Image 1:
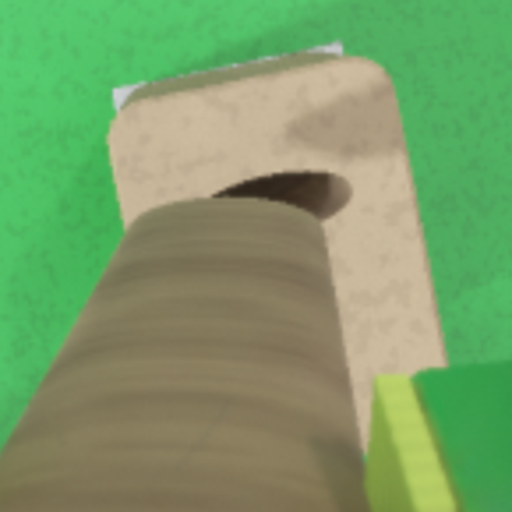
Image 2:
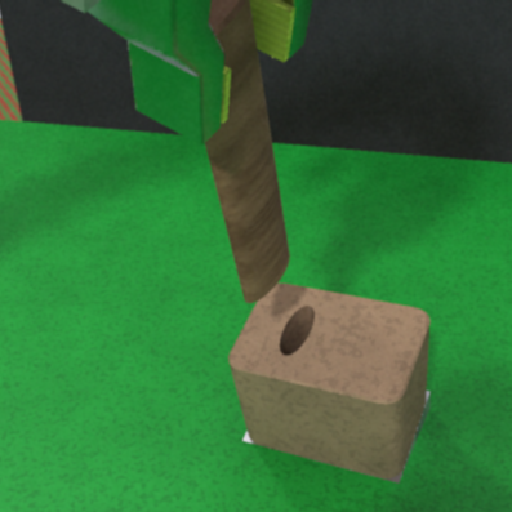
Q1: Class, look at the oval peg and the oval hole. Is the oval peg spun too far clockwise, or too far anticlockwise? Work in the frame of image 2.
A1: clockwise
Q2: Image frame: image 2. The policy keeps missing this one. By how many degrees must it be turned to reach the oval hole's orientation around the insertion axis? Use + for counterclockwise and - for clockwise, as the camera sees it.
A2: 11.0°
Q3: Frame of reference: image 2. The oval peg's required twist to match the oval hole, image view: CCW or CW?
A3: CCW
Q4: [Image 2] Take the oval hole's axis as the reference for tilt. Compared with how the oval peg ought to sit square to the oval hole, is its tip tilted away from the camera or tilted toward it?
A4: Away from the camera
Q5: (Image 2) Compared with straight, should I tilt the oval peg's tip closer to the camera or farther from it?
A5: Closer to the camera.
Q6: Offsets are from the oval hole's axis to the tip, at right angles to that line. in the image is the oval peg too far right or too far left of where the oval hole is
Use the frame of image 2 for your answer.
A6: too far left
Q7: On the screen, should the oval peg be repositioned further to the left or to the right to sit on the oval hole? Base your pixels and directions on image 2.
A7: It should be repositioned further to the right.
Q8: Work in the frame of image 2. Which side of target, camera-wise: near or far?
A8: Near.
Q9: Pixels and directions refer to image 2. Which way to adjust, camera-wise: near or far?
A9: Far.
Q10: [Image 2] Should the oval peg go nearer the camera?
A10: No
